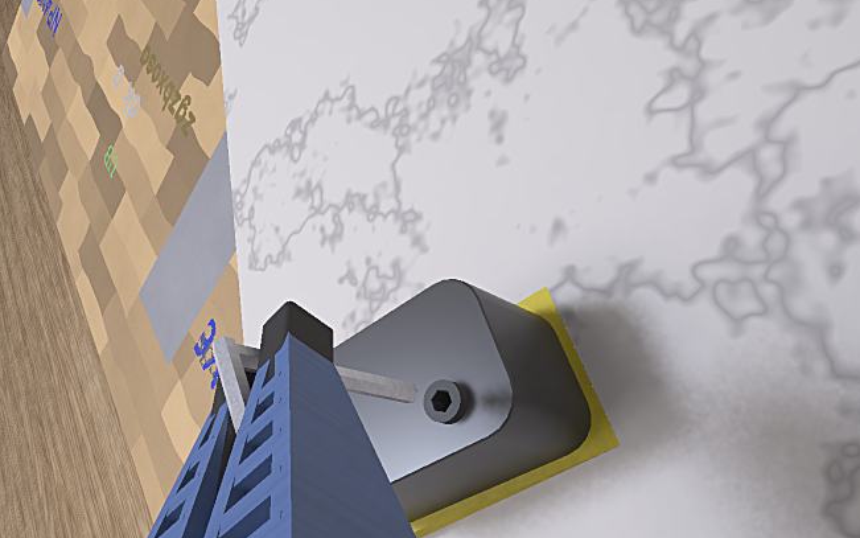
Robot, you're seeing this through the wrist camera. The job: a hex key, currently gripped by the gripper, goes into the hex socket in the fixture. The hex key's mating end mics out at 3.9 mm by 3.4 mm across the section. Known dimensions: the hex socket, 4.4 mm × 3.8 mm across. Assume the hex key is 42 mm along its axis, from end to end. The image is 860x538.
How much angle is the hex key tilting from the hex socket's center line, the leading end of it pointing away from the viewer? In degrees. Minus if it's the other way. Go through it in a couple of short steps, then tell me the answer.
Leading end at (411, 393)
30 mm back along its center line: (279, 365)
If it were straight, that would be at (296, 364)
The difference has a component of 17.6 px away from the viewer
At about 4.51 px/mm, that's 17.6 / 4.51 = 3.9 mm
Its back end leans asin(3.9 / 30) = 7° that way, so its leading end points toward the viewer
So: -7

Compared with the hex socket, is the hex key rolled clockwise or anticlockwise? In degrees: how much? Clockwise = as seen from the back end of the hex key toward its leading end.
anticlockwise, 10°

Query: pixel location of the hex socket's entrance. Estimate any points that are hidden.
(441, 400)

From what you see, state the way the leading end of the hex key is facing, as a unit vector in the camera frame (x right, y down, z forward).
[0.80, 0.21, 0.56]

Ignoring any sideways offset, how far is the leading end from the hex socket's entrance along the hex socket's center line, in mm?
9.6 mm

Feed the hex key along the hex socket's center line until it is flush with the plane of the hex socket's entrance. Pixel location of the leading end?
(441, 401)

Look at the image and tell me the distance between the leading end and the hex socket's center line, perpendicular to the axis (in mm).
0.1 mm
